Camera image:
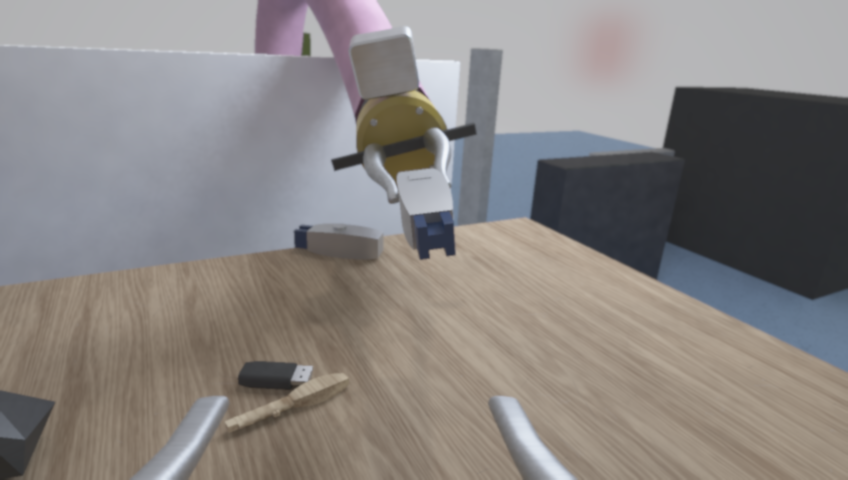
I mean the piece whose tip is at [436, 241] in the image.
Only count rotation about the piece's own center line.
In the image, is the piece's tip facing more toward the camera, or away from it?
toward
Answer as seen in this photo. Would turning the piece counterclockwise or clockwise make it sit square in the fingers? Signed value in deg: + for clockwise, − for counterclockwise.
-8
